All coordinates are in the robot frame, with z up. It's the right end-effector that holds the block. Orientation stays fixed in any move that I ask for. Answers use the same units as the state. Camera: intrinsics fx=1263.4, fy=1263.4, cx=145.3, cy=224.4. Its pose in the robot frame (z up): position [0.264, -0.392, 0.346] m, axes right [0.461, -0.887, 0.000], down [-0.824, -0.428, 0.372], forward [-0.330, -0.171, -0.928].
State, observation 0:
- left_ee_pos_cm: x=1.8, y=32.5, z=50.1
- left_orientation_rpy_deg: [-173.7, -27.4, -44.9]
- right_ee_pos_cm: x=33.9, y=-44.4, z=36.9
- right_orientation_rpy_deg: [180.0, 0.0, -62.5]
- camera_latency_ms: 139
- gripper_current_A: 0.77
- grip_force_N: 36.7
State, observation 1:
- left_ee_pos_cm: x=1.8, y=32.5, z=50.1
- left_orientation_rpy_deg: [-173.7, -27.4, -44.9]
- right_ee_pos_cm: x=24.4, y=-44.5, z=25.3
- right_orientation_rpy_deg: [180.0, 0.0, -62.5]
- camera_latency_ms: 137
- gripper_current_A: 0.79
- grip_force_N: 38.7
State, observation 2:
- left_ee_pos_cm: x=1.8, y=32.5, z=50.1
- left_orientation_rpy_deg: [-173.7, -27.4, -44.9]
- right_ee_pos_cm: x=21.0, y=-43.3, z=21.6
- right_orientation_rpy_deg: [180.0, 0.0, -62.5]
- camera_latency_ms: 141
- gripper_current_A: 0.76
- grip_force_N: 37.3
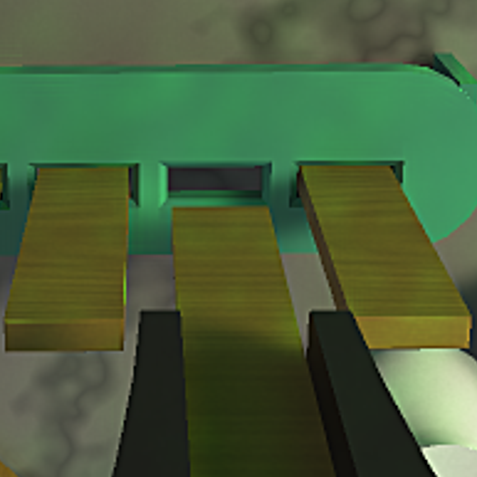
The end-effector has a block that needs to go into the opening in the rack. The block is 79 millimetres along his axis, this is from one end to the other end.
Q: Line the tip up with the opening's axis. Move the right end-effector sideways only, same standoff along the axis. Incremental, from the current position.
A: x=0.1, y=0.0, z=0.0
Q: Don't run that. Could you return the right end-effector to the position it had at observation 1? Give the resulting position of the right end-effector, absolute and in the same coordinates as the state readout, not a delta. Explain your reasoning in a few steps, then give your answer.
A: Now at x=21.0, y=-43.3, z=21.6
Move by x=3.4, y=-1.2, z=3.7
x: 21.0 + 3.4 = 24.4
y: -43.3 - 1.2 = -44.5
z: 21.6 + 3.7 = 25.3
=> x=24.4, y=-44.5, z=25.3
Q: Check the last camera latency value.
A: 141 ms
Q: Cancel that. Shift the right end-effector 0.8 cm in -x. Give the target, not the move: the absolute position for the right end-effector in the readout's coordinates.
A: x=20.2, y=-43.3, z=21.6
